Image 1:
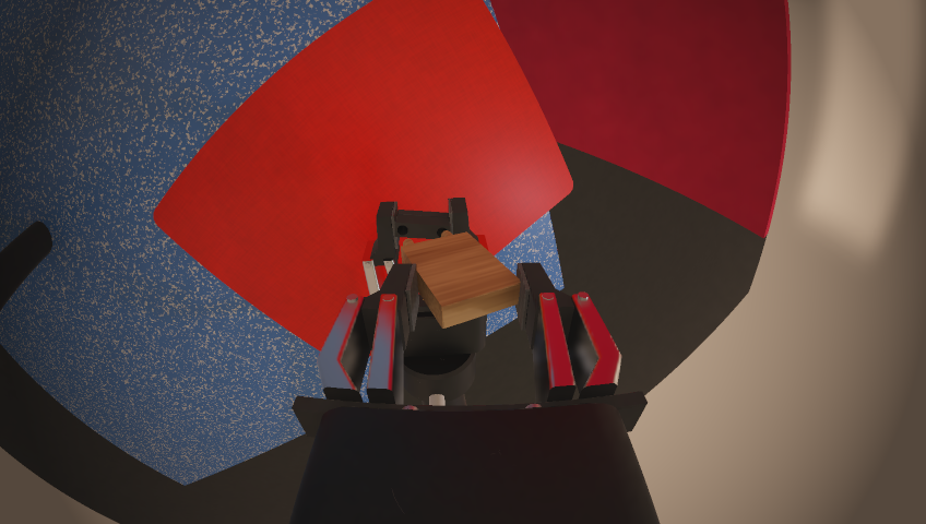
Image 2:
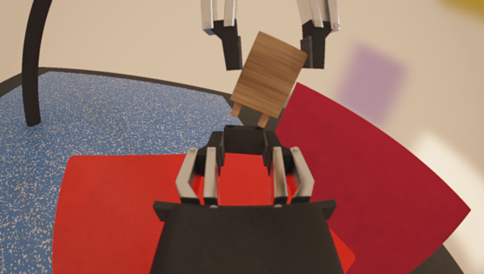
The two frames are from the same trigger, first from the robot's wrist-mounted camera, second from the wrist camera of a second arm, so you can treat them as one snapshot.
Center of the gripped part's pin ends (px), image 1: (426, 238)
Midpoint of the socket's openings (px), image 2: (244, 127)
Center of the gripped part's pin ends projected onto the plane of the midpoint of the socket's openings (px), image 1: (426, 234)
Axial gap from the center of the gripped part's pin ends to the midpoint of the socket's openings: 6.6 mm
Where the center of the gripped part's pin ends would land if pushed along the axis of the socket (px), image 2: (247, 128)

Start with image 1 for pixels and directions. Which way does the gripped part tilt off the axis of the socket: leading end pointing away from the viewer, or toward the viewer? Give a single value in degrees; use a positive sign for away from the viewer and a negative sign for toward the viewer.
-1

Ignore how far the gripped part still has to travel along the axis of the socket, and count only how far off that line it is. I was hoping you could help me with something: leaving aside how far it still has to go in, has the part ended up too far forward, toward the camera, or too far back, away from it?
back

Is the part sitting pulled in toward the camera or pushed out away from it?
Pushed out away from the camera, 1.8 mm.
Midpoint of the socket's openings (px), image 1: (422, 231)
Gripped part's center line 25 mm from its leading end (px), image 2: (259, 93)
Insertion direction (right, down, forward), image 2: [-0.02, 0.92, 0.40]
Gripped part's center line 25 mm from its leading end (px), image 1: (443, 258)
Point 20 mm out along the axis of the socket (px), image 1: (421, 245)

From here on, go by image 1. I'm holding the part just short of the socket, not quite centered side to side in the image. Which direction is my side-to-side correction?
Leftward.

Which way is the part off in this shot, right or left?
It's off to the right.

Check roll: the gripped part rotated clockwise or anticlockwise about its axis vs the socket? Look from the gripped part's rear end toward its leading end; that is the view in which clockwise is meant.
Anticlockwise

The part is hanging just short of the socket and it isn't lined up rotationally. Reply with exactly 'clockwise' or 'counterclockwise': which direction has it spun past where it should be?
counterclockwise
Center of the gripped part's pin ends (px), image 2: (247, 120)

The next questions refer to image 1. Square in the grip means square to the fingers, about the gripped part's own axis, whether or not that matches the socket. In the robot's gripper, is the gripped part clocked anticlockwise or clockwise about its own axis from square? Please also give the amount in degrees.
1° clockwise
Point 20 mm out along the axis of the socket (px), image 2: (244, 104)
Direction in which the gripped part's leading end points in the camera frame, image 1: [-0.45, -0.47, 0.76]
